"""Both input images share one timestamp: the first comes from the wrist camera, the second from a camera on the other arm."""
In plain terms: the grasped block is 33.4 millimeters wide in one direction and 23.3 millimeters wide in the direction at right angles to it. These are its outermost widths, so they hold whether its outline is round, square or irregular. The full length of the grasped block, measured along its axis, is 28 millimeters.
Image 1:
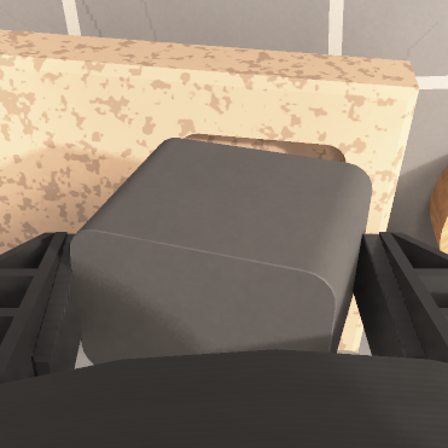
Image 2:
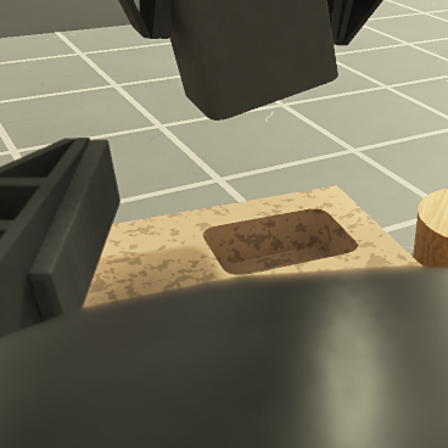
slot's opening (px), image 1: (257, 193)
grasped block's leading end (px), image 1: (256, 218)
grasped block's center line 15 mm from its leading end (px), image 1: (227, 270)
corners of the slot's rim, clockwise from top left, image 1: (177, 131), (349, 146), (331, 249), (175, 234)
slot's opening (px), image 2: (279, 239)
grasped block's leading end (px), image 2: (261, 84)
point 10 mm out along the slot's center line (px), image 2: (280, 203)
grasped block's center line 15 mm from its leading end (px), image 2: (248, 25)
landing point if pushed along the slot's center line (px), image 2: (261, 212)
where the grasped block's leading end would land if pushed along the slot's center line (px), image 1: (267, 128)
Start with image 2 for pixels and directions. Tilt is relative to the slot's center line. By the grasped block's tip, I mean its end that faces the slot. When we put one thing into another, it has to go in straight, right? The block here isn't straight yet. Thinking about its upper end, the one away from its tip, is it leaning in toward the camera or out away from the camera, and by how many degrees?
In toward the camera, 5 degrees.
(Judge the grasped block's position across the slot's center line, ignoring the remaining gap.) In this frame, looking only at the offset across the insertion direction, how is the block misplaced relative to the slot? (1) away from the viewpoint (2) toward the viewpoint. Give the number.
1
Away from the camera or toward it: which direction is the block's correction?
Toward the camera.
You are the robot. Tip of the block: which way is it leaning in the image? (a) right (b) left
a
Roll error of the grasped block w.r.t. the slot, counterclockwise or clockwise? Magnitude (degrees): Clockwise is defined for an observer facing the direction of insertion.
2° counterclockwise
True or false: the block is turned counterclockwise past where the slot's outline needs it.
True
